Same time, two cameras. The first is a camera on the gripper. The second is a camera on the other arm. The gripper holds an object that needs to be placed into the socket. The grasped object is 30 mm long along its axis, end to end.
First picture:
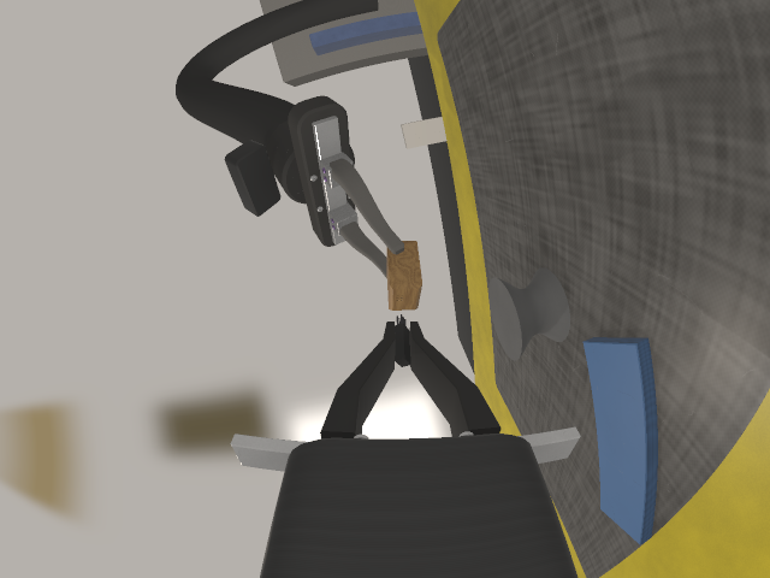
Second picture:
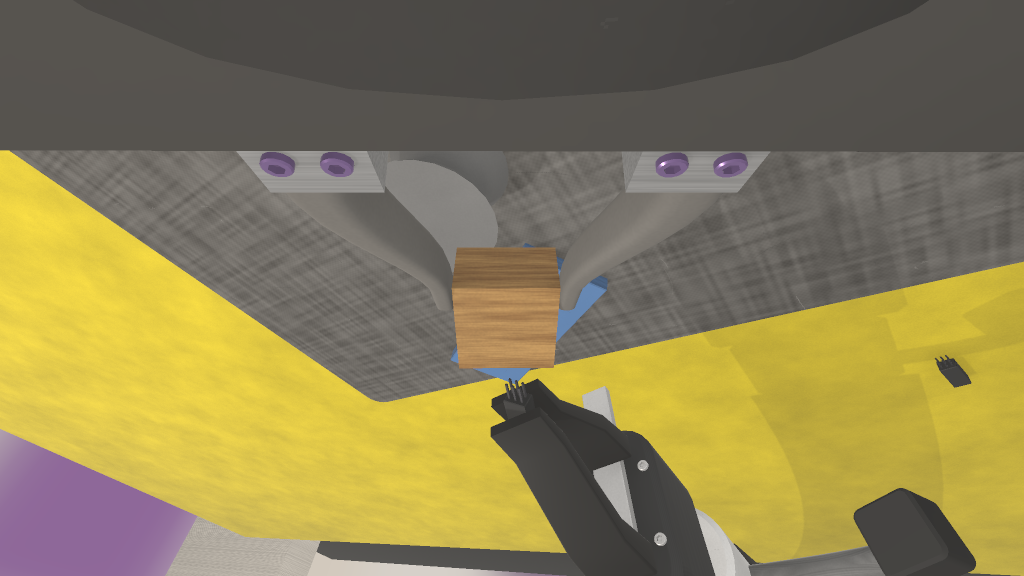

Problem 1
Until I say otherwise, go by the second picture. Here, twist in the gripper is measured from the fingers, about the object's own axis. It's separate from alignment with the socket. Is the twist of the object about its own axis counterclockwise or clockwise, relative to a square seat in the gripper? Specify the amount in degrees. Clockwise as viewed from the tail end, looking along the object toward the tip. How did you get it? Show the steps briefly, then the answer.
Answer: Across its tip, its midline runs from (507, 381) to (521, 385)
Square in the fingers, that would run from (506, 384) to (522, 382)
So it's rolled about 28° counterclockwise
Answer: Counterclockwise, 28 degrees

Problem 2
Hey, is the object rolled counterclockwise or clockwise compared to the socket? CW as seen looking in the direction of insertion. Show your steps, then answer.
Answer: Across its tip, its midline runs from (507, 381) to (521, 385)
Matched to the socket, that would run from (506, 384) to (522, 382)
So it's rolled about 28° counterclockwise
Answer: Counterclockwise

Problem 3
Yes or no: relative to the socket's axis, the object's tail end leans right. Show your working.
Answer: Tip at (514, 383)
10 mm back along its center line: (518, 402)
If it were straight, that would be at (514, 401)
The difference has a component of 4.7 px right
At about 2.8 px/mm, that's 4.7 / 2.8 = 1.7 mm
Its tail end leans asin(1.7 / 10) = 10° that way, so its tip points left
Answer: Yes

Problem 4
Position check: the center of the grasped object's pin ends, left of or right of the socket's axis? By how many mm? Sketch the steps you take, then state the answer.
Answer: Tip at (514, 383), socket at (515, 357)
Gap along the axis ≈ 13.2 mm
Pushed straight in, it lands at (514, 357)
Its miss has a component of 0.4 px left
Scale that way ≈ 3.05 px/mm
Offset = 0.4 / 3.05 = 0.1 mm
Answer: Left, 0.1 mm

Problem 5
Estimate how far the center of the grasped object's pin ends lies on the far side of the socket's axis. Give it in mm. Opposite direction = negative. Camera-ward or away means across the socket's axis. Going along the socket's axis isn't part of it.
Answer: 0.0
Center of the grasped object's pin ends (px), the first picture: (401, 317)
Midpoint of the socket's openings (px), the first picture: (399, 298)
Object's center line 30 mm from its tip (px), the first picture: (402, 363)
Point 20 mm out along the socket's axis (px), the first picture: (402, 328)
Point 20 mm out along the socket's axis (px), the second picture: (514, 396)
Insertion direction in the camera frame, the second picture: [0.01, -0.77, -0.64]
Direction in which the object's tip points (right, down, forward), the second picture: [-0.16, -0.78, -0.60]
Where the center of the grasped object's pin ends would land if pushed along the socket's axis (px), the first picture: (399, 298)
